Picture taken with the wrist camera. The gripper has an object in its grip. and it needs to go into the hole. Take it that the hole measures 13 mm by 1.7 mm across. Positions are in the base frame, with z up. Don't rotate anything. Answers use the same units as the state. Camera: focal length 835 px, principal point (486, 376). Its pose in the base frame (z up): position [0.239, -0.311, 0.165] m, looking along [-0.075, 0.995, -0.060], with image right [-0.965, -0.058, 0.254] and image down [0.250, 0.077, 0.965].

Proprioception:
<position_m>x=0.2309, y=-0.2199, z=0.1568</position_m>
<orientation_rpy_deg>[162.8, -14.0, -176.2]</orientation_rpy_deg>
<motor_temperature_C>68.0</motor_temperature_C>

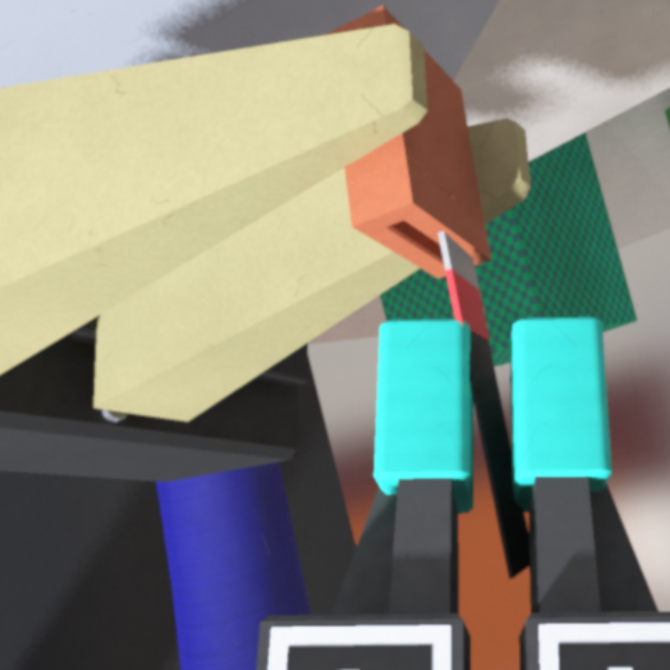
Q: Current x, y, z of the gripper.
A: x=0.2309, y=-0.2199, z=0.1568

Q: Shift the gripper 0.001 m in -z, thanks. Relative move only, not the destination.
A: x=0.0000, y=0.0000, z=-0.0010
